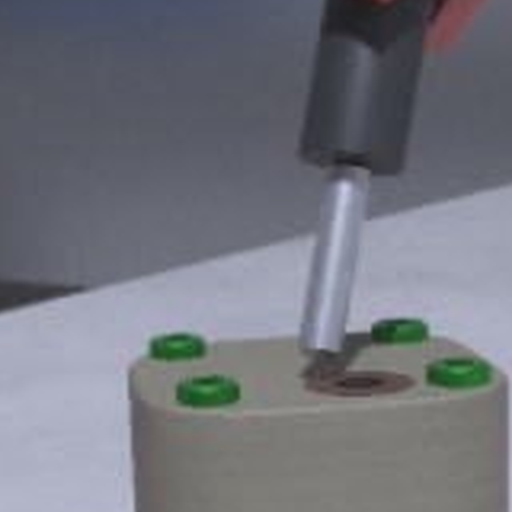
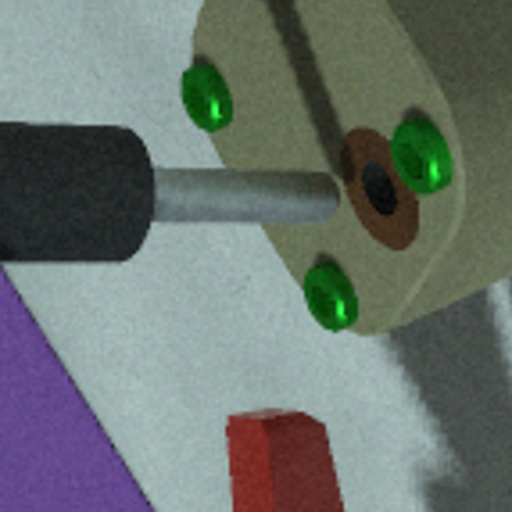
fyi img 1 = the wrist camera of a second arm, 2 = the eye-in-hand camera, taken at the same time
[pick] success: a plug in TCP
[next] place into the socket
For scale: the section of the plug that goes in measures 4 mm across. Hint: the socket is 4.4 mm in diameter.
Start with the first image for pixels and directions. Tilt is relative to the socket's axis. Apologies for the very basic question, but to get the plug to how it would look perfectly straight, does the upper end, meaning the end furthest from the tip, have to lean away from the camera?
No

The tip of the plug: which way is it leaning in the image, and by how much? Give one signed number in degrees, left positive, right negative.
11°

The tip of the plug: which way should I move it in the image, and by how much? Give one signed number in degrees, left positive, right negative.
-11°

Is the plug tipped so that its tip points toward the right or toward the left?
Its tip points toward the left.

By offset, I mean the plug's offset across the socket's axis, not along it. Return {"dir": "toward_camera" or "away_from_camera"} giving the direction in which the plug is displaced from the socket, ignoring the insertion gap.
{"dir": "away_from_camera"}

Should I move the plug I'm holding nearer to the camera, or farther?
I should move it nearer.

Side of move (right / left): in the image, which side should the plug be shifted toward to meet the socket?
Right

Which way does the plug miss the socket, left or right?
left
